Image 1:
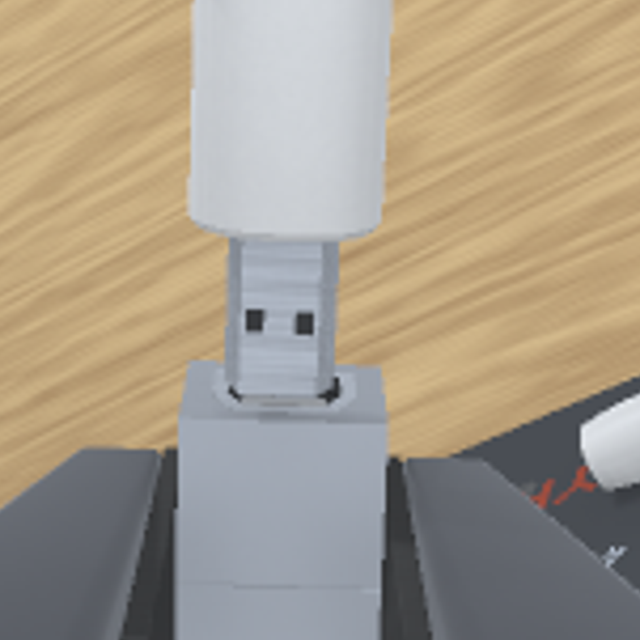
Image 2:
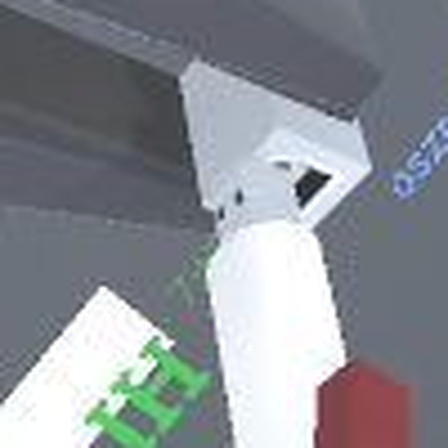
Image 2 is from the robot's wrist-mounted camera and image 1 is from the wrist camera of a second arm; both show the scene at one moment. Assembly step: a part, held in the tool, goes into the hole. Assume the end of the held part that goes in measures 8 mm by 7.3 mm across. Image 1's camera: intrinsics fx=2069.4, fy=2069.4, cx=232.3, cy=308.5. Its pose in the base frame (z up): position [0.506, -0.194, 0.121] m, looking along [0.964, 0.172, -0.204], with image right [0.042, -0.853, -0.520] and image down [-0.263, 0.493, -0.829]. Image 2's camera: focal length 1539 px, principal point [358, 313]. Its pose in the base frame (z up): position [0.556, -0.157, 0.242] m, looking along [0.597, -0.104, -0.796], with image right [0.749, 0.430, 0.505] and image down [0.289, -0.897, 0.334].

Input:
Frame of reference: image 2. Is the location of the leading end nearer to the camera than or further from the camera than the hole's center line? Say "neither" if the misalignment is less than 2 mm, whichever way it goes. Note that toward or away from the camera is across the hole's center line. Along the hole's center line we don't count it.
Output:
Nearer
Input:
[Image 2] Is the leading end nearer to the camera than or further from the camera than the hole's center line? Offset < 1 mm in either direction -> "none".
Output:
Nearer
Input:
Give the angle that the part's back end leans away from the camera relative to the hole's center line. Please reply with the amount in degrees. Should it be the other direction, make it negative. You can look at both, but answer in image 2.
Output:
0
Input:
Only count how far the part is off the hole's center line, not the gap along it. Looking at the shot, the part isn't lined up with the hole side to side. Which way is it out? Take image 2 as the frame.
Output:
Left
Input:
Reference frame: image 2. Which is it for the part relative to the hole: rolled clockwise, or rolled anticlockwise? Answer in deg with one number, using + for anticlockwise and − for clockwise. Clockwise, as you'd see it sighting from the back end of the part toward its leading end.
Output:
-2
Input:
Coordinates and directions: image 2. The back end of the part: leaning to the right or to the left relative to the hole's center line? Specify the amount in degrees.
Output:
0°
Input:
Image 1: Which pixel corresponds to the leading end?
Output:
[278, 383]
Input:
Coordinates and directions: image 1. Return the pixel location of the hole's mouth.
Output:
[284, 391]
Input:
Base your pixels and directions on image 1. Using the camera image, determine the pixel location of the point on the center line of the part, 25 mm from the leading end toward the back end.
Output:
[291, 43]
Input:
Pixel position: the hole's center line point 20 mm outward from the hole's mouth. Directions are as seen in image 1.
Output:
[291, 135]
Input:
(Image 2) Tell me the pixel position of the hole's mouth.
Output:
[287, 187]
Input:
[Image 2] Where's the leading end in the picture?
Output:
[247, 182]
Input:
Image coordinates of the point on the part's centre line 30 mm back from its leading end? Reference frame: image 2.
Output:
[287, 382]
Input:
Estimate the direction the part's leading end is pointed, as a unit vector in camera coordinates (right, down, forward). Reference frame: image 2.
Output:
[-0.19, -0.77, 0.61]
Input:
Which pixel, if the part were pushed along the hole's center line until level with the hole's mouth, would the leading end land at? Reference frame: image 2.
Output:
[243, 166]
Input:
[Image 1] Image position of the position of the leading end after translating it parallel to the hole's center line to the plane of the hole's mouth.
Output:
[277, 419]
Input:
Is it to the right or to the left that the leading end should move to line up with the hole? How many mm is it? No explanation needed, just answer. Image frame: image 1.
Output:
Right, 0.4 mm
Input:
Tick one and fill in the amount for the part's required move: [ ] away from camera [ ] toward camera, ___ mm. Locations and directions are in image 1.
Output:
Away from camera, 7.1 mm
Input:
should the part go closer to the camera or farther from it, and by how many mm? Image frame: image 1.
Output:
farther from the camera, 7.1 mm
